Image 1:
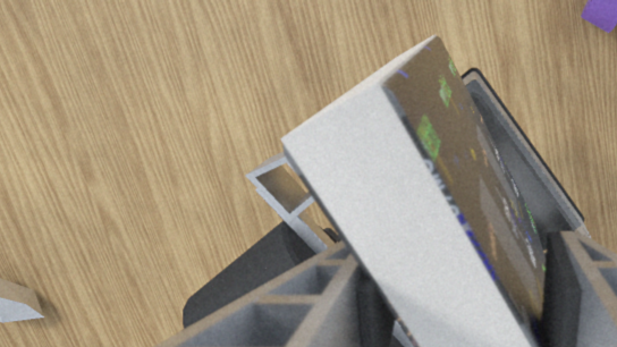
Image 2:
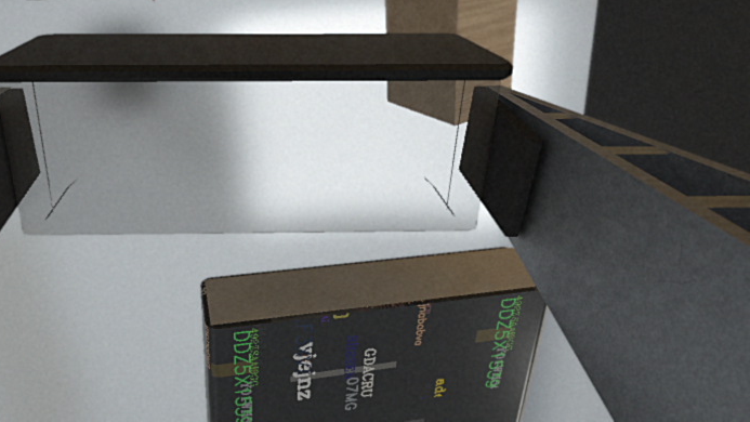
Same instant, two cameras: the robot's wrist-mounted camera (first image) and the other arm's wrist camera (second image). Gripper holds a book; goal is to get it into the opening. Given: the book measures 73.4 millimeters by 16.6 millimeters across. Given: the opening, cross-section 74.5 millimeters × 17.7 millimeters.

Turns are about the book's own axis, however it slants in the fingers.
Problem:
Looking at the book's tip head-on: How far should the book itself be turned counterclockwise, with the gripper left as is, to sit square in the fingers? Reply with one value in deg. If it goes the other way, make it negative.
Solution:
+29
